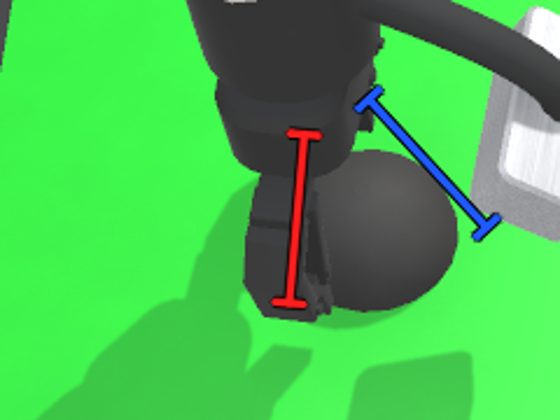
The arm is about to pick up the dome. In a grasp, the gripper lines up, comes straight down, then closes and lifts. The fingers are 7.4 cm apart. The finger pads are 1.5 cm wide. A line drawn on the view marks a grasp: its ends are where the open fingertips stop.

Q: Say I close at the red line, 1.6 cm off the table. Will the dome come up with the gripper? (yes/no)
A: no
